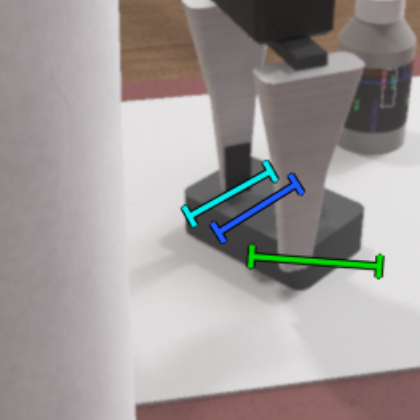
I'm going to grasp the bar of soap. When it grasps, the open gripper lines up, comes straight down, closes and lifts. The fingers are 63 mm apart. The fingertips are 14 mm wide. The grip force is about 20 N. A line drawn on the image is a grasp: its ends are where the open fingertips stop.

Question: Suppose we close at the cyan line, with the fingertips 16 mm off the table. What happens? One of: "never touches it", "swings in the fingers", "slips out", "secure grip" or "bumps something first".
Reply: secure grip
